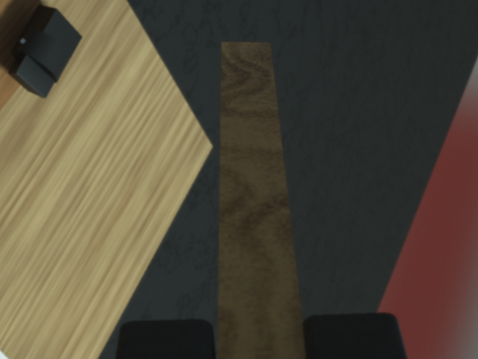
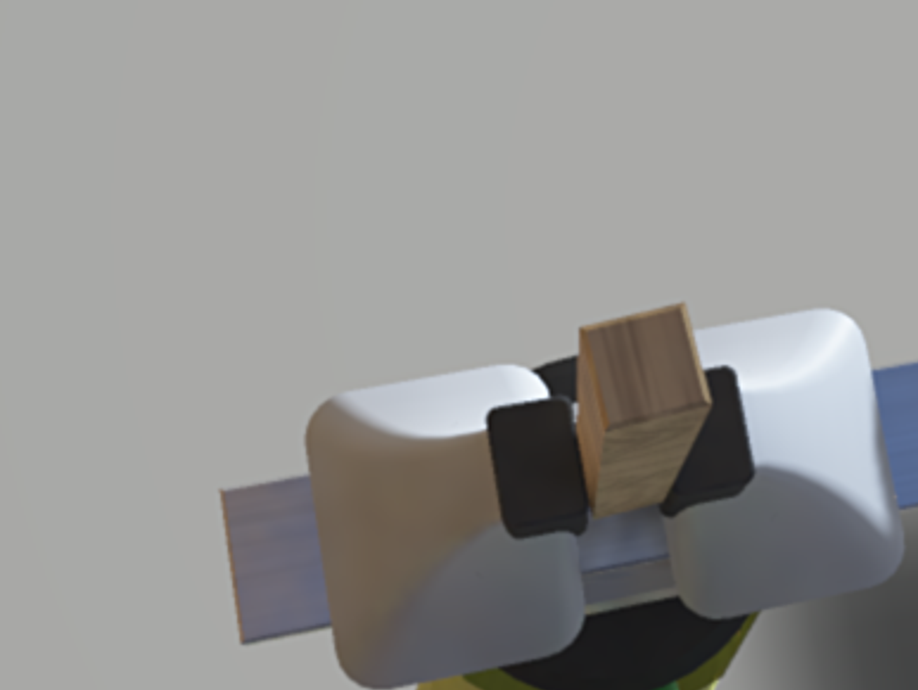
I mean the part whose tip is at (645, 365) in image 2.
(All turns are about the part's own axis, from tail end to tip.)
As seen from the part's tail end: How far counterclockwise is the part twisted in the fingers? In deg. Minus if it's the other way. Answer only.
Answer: -3.8
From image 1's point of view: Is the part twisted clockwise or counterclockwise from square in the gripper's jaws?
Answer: clockwise
